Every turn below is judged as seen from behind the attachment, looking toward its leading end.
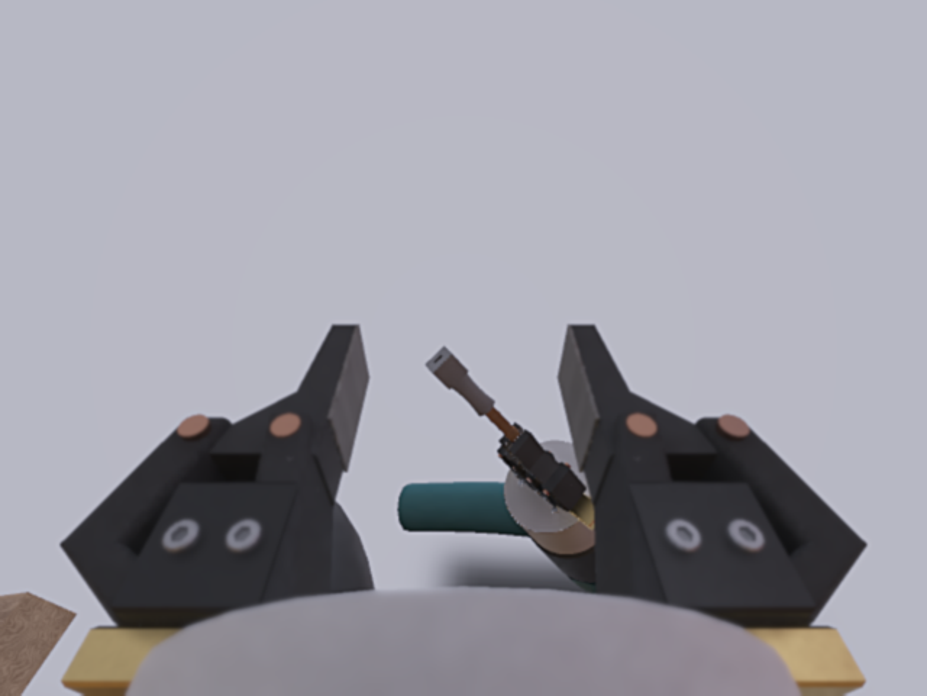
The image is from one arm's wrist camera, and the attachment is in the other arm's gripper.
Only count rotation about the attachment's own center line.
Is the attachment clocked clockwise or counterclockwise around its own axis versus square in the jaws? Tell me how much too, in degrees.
Counterclockwise, 9°
